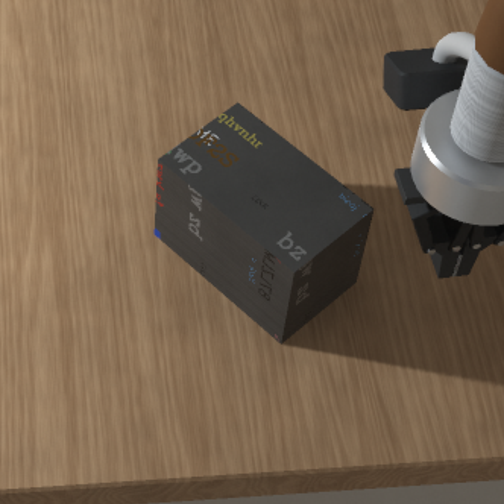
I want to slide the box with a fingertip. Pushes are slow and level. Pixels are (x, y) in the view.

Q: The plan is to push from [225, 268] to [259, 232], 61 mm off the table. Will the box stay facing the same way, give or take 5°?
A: No
